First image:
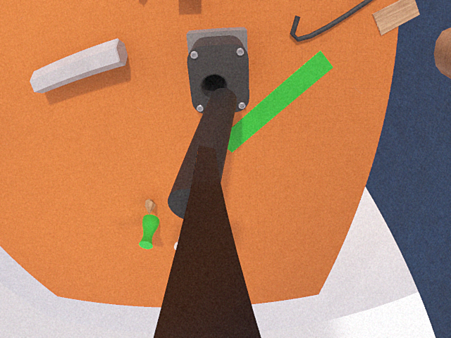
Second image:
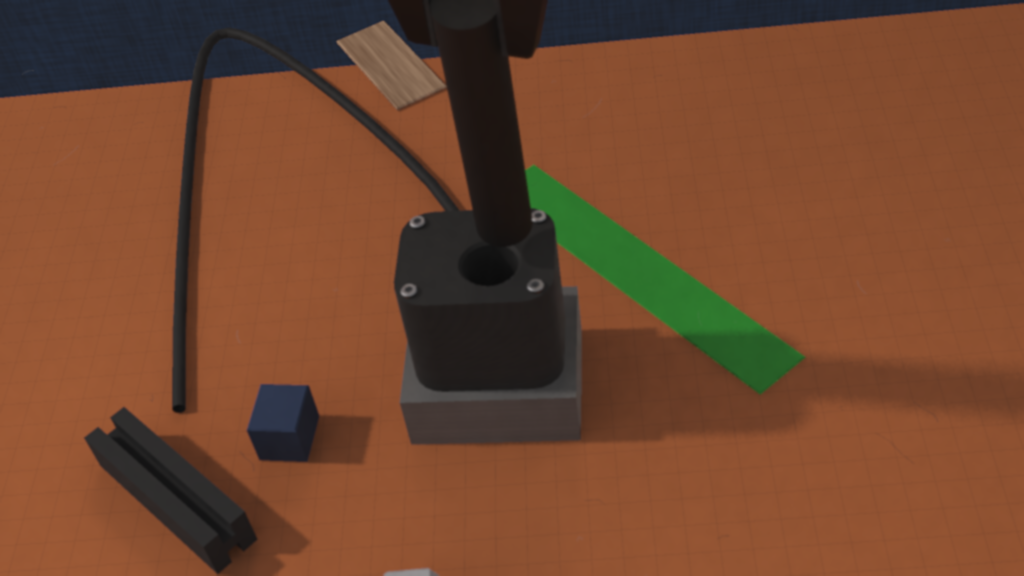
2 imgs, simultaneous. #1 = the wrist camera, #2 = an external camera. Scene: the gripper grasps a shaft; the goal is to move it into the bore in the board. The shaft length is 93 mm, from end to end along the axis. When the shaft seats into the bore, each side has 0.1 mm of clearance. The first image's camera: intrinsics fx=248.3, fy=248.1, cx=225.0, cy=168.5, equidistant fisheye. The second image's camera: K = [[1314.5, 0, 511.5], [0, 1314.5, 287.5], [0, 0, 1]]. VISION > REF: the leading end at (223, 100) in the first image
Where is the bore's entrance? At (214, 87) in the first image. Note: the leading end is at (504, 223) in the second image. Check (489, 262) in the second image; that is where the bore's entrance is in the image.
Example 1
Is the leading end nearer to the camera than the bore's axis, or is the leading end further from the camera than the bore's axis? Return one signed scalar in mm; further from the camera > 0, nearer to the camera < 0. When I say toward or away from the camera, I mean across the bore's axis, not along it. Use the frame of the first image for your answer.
5

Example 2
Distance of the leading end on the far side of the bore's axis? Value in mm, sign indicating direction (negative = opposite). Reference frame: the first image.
5
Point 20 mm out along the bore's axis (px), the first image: (214, 98)

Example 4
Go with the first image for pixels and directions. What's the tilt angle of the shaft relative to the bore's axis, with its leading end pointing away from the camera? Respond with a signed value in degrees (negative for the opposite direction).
-0.9

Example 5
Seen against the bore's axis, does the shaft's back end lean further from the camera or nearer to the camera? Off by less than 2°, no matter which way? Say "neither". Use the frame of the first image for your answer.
neither
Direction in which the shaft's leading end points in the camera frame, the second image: [0.10, 0.55, 0.83]
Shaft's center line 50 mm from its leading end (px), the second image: (485, 117)
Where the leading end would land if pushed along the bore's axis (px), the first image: (223, 94)
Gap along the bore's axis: 11 mm
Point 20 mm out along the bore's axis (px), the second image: (482, 217)
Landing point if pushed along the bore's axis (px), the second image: (508, 248)
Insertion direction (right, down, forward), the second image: [0.10, 0.67, 0.74]

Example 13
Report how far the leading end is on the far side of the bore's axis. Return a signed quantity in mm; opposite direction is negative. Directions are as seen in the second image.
5
